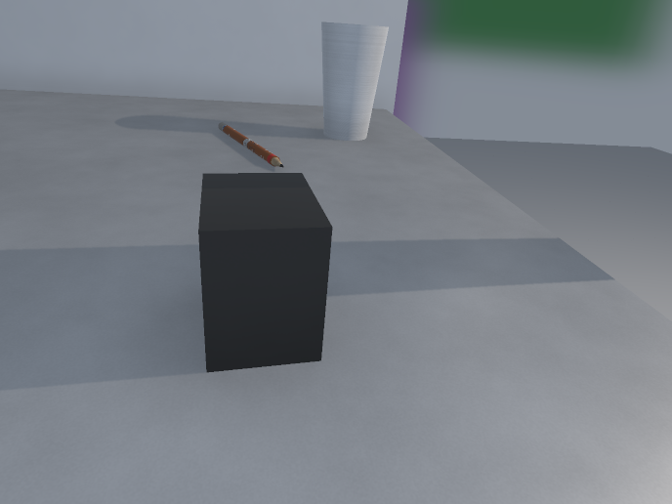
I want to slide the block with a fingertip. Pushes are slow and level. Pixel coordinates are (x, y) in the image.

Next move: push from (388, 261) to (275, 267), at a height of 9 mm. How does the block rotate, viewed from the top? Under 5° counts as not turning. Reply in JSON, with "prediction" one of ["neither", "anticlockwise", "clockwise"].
{"prediction": "anticlockwise"}

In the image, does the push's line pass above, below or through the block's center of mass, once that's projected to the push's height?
Above it

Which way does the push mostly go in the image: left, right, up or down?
left
